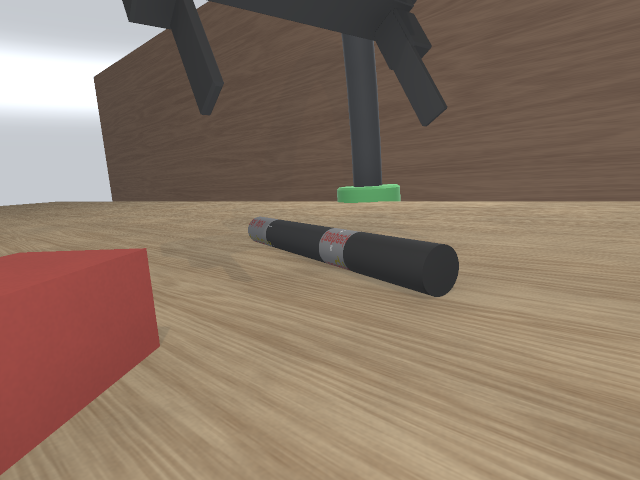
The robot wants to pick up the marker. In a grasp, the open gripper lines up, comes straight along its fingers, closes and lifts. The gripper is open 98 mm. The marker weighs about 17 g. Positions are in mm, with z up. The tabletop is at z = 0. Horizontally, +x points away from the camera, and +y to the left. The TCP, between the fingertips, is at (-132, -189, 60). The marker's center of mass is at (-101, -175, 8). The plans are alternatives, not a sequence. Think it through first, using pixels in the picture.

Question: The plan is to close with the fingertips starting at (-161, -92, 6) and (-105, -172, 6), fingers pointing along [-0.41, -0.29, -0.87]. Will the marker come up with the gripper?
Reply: Open fingertips: (44, 301) and (312, 249)
Their height above the table: 6 mm
Way in: a finger hits the marker at (301, 227).
Answer: No

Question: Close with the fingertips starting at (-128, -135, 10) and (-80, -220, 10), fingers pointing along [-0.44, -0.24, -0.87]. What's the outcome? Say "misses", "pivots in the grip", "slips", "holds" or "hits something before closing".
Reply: Open fingertips: (215, 257) and (408, 227)
Their height above the table: 10 mm
Way in: clear.
The fingers overlap it by 11 mm from their tips.
Width at the pads: 15 mm
Once gripped, the pads press on it head-on.
Weight: about 17 g
Center of mass: (320, 243)
The pads can hold that.
Answer: holds

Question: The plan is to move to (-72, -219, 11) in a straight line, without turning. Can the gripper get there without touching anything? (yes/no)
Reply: Path of the gripper's tip: (349, 111) to (401, 224)
Height above the table: 60 mm to 11 mm
After 73 mm, a finger hits the marker at (313, 232).
Answer: no
